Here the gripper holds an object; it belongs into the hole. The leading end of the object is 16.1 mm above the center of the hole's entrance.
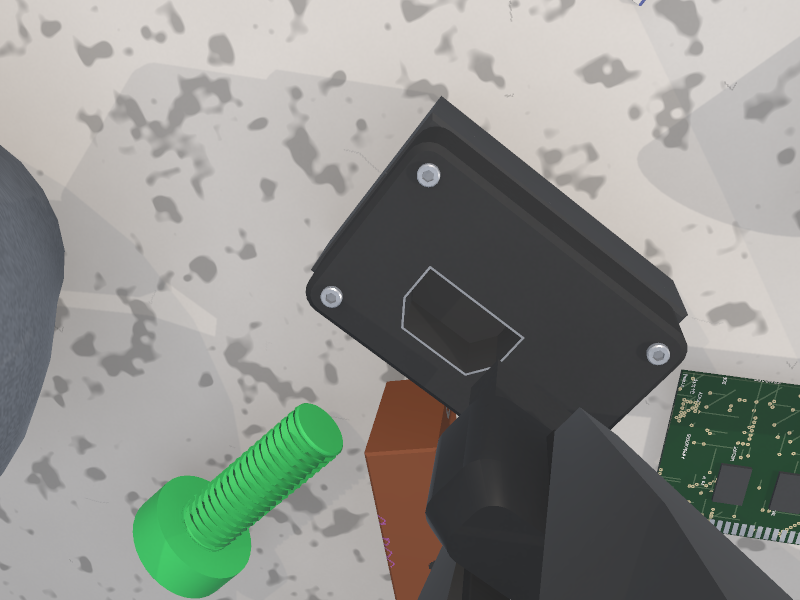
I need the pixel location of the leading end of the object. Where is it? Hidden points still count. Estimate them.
(523, 416)

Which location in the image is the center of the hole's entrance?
(455, 327)

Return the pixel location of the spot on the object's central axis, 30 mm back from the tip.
(520, 524)

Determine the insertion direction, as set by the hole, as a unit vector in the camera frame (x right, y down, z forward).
[0.13, -0.38, 0.91]

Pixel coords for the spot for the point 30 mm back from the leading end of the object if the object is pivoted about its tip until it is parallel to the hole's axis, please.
(522, 517)

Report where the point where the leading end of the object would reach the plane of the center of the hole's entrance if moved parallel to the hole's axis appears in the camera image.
(523, 376)

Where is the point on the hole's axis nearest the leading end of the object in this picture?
(448, 363)

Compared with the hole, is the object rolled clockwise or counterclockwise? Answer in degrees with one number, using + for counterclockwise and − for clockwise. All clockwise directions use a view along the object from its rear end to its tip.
0

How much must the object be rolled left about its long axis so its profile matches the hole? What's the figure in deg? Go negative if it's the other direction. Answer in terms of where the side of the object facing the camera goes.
0

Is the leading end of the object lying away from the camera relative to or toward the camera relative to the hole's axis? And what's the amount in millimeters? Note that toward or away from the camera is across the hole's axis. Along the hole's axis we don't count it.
away, 9 mm

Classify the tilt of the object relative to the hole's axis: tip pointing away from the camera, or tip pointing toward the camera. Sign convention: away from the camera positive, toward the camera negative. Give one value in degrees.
-3

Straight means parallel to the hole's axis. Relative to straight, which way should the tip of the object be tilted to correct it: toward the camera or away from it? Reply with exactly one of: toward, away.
away

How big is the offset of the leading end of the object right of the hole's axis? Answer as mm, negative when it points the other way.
14

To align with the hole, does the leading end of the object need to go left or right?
left
